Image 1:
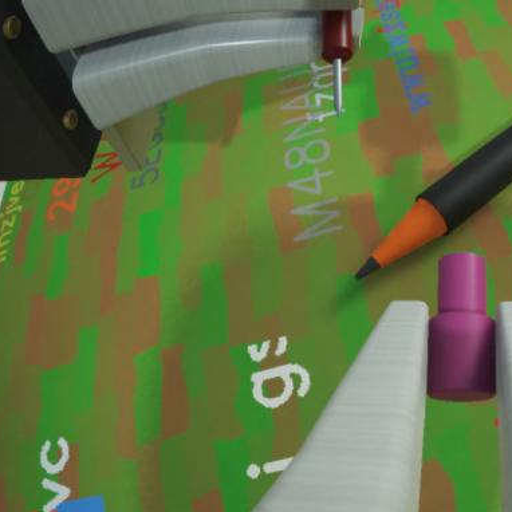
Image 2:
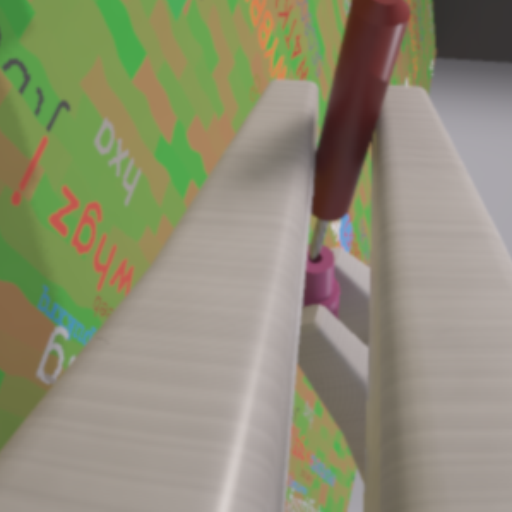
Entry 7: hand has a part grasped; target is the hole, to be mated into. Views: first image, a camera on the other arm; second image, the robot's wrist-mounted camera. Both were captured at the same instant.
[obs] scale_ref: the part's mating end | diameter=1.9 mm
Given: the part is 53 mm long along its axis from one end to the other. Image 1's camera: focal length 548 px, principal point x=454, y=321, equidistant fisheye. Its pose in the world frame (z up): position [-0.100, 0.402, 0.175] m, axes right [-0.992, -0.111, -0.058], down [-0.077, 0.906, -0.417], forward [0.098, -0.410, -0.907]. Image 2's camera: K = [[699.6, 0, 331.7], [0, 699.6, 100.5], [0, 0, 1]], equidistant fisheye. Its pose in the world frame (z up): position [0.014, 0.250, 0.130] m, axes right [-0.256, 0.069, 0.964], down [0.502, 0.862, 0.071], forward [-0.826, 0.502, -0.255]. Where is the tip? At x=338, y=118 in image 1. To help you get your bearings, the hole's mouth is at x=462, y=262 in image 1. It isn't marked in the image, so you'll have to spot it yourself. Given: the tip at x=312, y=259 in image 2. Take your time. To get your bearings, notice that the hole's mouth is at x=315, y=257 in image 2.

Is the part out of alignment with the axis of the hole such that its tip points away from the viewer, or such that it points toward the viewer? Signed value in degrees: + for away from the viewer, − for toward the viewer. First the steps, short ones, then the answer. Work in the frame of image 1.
Tip at x=338, y=118
20 mm back along its center line: x=337, y=40
If it were straight, that would be at x=350, y=48
The difference has a component of 9.3 px toward the viewer
At about 3.21 px/mm, that's 9.3 / 3.21 = 2.9 mm
Its tail end leans asin(2.9 / 20) = 8° that way, so its tip points away from the viewer
So: 8
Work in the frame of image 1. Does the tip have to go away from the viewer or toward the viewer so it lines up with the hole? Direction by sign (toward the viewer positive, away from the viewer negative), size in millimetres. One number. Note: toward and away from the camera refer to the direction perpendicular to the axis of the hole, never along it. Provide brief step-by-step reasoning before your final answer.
Image 1: tip at x=338, y=118, hole at x=462, y=262
Image 2: tip at x=312, y=259, hole at x=315, y=257
Let g be the gap along the axis, d the offset away from image 1's camera, and s the offset to the right in image 1
s ≈ -24.9 mm
In image 1 it looks 28.8 mm out along the axis: 0.92 g - 0.4 d - 0.06 s = 28.8
In image 2 it looks -0.5 mm across the axis (right is positive): -1.0 d + 0.07 s = -0.5
Solving: g = 29.1 mm, d = -1.2 mm
So: -1.2
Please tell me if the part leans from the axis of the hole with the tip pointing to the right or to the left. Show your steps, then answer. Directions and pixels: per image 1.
Tip at x=338, y=118
20 mm back along its center line: x=337, y=40
If it were straight, that would be at x=350, y=48
The difference has a component of 12.8 px to the left
At about 4.59 px/mm, that's 12.8 / 4.59 = 2.8 mm
Its tail end leans asin(2.8 / 20) = 8° that way, so its tip points to the right
So: Right
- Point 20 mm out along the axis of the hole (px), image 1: x=462, y=167
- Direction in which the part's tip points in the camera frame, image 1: [0.11, 0.98, -0.14]
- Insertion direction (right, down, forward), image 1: [-0.01, 0.95, -0.30]
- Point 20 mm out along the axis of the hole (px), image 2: x=316, y=192
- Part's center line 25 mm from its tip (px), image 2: x=338, y=163
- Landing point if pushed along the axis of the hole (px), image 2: x=311, y=354
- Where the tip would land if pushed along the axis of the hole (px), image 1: x=321, y=251
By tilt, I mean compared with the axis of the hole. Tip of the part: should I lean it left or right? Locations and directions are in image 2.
Right.
